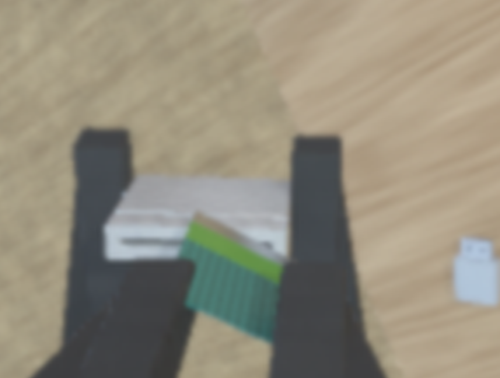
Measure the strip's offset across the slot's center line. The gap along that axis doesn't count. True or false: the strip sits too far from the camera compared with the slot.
False

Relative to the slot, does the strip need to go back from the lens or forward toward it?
Back from the lens, 2.7 mm.

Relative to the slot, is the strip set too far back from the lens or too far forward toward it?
Too far forward toward the lens, 2.7 mm.

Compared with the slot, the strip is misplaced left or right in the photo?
Right

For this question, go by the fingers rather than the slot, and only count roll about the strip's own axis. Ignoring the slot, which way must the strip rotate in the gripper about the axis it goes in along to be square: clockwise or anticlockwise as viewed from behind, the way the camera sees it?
anticlockwise

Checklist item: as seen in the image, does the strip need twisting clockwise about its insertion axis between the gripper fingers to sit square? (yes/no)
No

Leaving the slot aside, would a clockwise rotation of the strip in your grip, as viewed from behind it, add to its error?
Yes

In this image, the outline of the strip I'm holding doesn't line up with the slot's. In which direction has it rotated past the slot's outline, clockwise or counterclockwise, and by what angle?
Clockwise, 27°.

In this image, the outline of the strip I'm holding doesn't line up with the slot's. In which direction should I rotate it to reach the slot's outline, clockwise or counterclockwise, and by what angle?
Counterclockwise, 27°.

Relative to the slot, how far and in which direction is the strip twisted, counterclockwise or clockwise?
It's twisted 27° clockwise.
